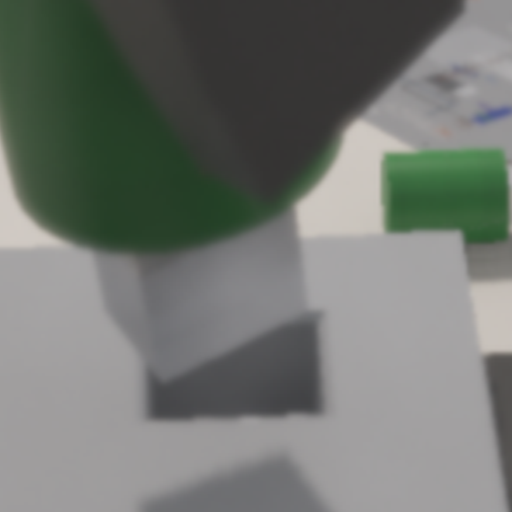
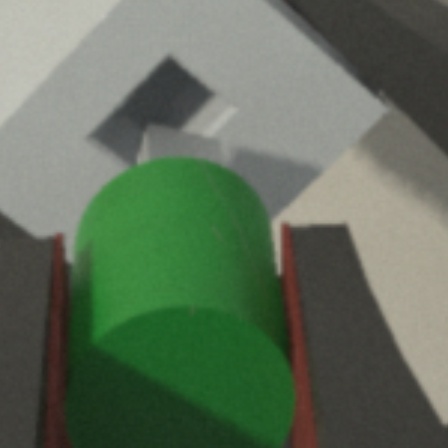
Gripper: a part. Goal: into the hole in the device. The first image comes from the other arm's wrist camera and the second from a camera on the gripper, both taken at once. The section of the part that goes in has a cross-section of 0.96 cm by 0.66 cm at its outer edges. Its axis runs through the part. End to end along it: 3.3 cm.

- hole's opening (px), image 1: [233, 365]
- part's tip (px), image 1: [207, 315]
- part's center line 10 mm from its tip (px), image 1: [184, 180]
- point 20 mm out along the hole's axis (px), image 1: [224, 100]
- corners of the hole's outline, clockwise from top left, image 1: [145, 322], [318, 316], [326, 409], [144, 416]
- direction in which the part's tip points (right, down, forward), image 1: [0.11, 0.71, 0.70]
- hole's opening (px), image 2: [161, 123]
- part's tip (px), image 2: [170, 174]
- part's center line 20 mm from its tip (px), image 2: [175, 301]
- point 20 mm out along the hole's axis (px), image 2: [183, 228]
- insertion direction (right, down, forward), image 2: [-0.08, -0.47, 0.88]
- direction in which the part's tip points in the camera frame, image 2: [-0.01, -0.52, 0.85]
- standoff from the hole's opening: 6.0 mm
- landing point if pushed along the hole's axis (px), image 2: [164, 145]
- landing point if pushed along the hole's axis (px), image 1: [210, 387]
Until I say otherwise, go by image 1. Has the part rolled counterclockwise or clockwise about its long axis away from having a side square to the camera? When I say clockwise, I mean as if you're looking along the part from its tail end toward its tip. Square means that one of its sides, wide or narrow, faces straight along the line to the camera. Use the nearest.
counterclockwise
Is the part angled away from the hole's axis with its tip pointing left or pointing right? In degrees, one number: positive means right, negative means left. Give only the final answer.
5
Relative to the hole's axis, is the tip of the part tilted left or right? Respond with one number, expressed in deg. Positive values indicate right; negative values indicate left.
5
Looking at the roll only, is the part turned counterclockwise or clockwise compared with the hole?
counterclockwise
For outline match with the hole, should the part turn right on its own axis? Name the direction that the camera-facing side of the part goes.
no
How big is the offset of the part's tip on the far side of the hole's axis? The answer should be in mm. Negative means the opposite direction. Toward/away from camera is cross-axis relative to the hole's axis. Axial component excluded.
-1.7
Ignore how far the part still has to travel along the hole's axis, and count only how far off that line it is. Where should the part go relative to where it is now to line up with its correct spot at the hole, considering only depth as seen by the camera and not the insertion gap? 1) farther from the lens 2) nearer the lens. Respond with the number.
1
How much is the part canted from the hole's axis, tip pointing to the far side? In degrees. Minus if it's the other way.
-1
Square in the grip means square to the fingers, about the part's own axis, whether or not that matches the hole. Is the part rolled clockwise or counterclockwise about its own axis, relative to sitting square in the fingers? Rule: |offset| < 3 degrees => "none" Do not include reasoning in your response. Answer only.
clockwise
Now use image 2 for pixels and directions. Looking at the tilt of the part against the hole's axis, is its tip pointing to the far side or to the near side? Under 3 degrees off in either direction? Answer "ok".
ok
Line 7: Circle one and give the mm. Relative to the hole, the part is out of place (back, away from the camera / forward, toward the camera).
Back, away from the camera, 2.2 mm
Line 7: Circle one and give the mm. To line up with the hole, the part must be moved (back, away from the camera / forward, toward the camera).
Forward, toward the camera, 2.2 mm
